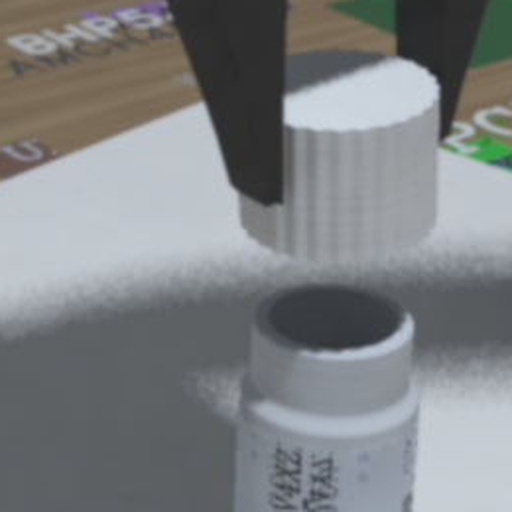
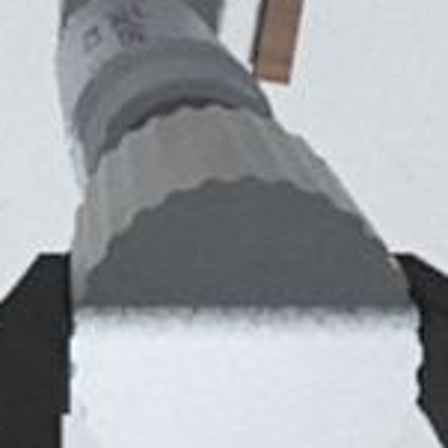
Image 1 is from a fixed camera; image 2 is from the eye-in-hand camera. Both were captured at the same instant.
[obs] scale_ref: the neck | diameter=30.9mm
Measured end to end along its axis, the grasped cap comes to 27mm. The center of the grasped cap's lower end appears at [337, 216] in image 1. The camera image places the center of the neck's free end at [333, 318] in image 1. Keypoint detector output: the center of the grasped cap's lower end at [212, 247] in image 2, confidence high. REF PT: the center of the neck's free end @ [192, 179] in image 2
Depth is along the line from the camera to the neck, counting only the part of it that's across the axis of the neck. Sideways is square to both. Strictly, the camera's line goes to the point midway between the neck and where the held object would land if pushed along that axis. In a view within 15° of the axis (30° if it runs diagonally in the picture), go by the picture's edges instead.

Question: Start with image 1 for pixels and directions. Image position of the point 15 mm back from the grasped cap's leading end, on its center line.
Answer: [337, 144]
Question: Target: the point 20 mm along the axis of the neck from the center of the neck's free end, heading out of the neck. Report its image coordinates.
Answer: [338, 224]
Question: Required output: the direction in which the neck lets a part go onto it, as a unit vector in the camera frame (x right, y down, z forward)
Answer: [0.00, 0.93, 0.37]
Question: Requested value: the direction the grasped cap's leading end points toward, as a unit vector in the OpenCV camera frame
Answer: [0.05, 0.91, 0.40]
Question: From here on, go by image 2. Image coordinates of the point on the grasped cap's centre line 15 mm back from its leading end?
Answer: [229, 300]
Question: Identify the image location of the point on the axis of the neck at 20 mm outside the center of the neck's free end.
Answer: [218, 231]
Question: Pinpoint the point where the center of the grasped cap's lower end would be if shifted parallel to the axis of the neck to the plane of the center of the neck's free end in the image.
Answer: [184, 186]
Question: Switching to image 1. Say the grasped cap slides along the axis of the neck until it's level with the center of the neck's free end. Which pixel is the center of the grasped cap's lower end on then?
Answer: [331, 321]
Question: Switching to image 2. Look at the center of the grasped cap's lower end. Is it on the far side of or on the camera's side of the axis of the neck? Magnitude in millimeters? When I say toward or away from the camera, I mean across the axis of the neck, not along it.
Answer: 0.4 mm to the far side
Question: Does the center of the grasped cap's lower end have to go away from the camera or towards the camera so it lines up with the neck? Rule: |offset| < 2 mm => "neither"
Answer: neither
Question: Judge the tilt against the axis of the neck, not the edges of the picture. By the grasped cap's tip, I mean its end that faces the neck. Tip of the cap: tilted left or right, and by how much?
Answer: Right by 3°
